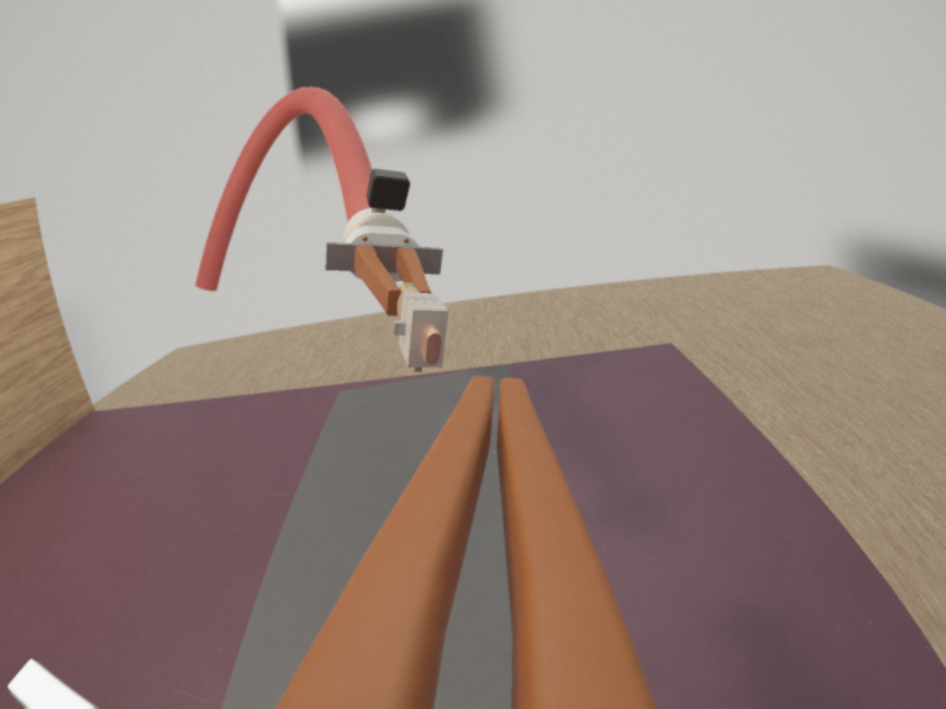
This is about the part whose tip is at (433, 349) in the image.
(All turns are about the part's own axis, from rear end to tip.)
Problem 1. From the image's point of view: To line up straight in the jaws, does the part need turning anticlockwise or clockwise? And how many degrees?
0°
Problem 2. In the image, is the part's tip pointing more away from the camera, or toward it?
Toward
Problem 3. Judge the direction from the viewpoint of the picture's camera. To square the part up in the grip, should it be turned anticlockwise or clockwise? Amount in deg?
0°
